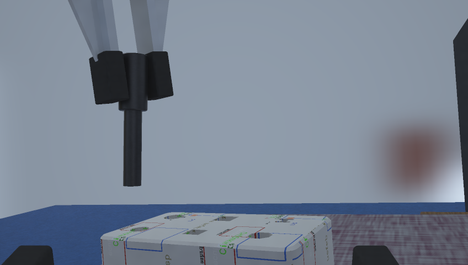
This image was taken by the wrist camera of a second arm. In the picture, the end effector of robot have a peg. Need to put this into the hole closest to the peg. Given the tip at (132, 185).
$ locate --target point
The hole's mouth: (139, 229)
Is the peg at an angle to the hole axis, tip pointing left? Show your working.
Tip at (132, 185)
50 mm back along its center line: (133, 87)
If it were straight, that would be at (125, 87)
The difference has a component of 8.2 px right
At about 2.02 px/mm, that's 8.2 / 2.02 = 4.1 mm
Its tail end leans asin(4.1 / 50) = 5° that way, so its tip points left
Answer: Yes
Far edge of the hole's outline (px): (139, 227)
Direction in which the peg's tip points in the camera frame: [0.00, 1.00, -0.03]
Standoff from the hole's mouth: 21.7 mm
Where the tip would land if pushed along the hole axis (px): (135, 228)
